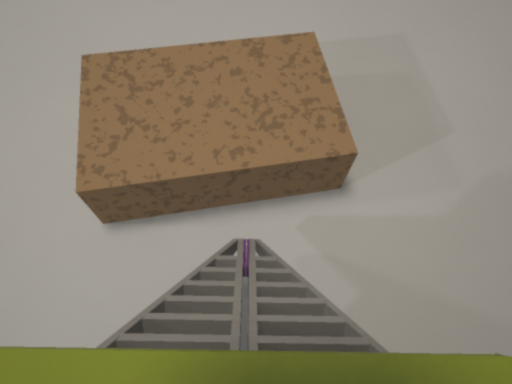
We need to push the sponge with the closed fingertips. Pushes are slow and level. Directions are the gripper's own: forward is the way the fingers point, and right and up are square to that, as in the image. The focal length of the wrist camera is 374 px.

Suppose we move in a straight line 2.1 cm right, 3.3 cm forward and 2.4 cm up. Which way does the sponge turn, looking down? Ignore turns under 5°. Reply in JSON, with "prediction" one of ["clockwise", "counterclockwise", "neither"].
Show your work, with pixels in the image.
The push goes from (246, 243) to (299, 151).
In the image, it goes mostly up.
The center of mass is at (213, 123).
The push's line passes right of the center of mass.
Pushing up, right of the center of mass, turns it counterclockwise.
Answer: {"prediction": "counterclockwise"}

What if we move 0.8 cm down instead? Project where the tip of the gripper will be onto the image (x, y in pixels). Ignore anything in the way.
(246, 260)
